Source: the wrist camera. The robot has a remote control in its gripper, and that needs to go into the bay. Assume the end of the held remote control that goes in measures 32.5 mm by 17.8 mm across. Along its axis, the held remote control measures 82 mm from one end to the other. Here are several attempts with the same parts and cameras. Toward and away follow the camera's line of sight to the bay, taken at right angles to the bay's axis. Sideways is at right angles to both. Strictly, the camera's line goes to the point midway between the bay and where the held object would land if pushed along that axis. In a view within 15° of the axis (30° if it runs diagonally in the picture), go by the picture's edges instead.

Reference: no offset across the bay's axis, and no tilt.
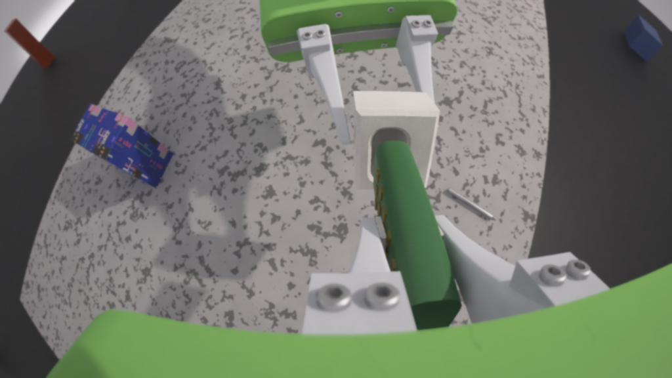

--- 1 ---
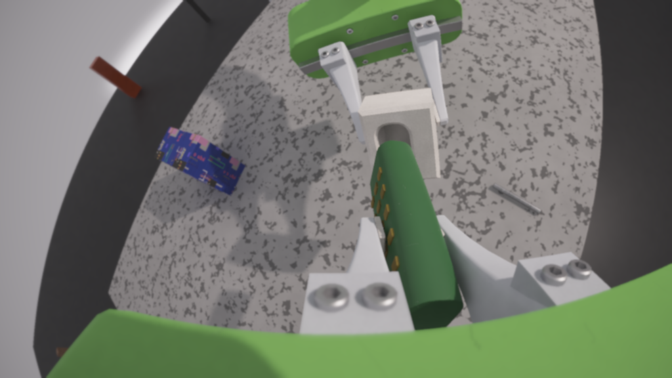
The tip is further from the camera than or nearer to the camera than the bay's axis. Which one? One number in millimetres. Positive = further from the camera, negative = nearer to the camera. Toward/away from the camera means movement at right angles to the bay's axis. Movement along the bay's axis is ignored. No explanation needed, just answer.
-4.5

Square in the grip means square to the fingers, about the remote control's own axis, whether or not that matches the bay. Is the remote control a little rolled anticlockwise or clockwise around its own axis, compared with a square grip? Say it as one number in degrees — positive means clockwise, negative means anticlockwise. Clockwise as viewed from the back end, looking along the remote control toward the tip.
7

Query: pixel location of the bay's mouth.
[395, 151]

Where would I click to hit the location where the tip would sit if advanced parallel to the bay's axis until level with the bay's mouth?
[394, 144]

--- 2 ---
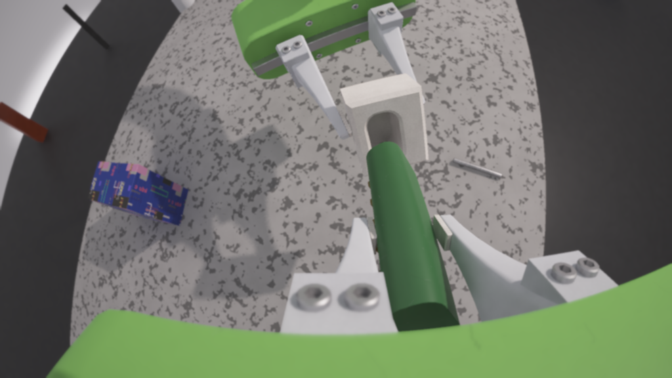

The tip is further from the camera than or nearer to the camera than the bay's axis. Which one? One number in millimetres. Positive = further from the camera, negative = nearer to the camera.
1.0

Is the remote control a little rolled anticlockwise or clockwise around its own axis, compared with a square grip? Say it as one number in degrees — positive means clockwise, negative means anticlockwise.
-32

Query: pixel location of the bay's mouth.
[386, 140]

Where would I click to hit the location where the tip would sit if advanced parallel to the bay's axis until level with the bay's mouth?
[381, 144]

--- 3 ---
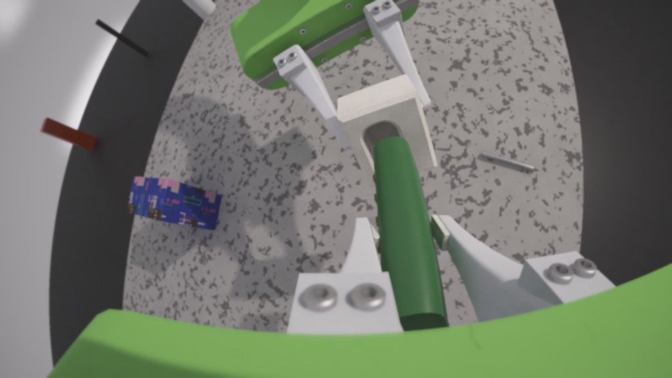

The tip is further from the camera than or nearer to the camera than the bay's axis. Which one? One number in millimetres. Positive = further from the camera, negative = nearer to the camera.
-0.7

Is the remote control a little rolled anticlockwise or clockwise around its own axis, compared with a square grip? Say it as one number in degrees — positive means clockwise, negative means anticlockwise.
-24

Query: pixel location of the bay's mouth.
[386, 150]

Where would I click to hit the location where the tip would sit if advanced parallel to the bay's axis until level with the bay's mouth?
[392, 148]

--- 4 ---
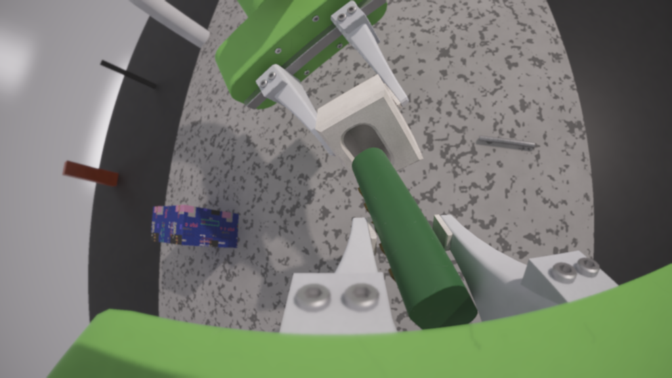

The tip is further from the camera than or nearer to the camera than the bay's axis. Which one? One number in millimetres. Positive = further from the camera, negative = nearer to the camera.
2.3

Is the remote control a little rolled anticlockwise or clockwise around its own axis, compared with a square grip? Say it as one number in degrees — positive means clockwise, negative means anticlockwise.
-32

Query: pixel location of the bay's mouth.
[368, 151]

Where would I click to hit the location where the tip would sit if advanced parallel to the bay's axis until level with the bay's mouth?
[373, 154]

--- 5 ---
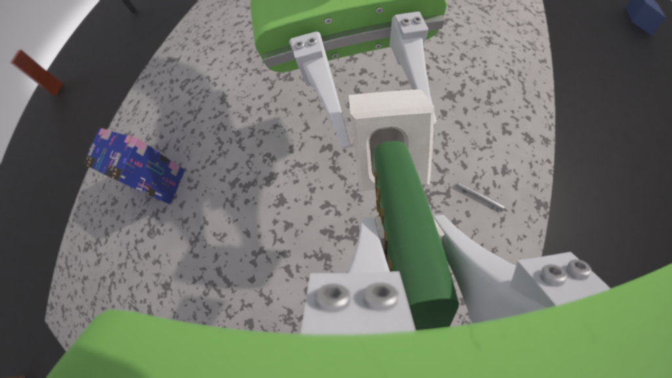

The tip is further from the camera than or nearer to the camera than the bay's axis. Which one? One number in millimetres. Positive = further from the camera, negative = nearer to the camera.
-0.1

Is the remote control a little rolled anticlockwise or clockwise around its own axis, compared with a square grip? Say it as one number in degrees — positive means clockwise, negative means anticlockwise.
-6

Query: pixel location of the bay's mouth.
[388, 157]

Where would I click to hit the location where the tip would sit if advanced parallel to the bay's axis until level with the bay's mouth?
[388, 157]

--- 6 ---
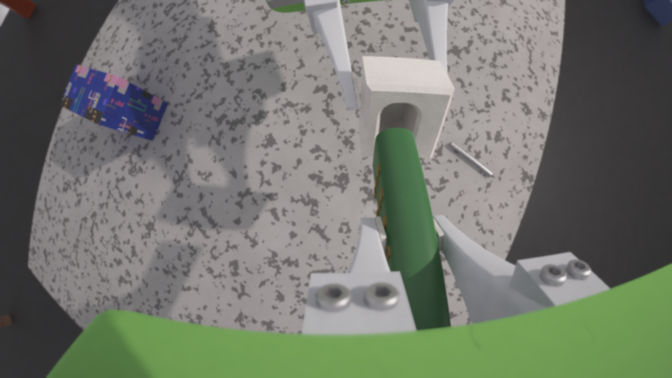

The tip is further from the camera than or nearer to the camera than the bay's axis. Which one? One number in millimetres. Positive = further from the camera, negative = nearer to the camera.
-1.6

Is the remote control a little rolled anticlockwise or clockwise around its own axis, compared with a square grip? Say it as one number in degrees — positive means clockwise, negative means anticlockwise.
0

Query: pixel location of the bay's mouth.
[397, 130]

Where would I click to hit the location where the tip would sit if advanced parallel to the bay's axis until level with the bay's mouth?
[388, 129]

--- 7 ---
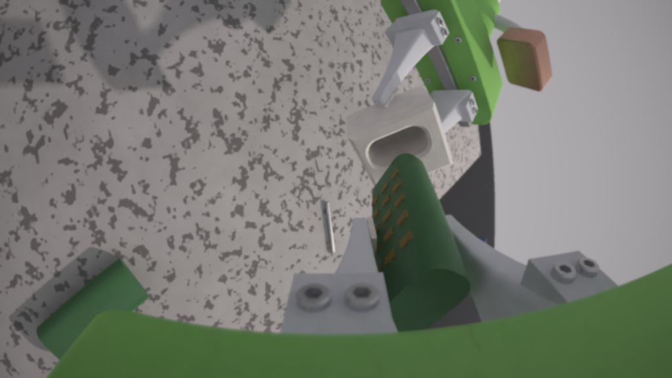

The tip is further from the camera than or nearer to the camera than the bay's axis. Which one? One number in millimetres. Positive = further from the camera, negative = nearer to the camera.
9.0

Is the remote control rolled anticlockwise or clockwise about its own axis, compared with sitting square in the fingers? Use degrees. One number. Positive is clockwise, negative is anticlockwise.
31

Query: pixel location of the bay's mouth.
[399, 148]

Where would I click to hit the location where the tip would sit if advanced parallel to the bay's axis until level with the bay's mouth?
[393, 164]
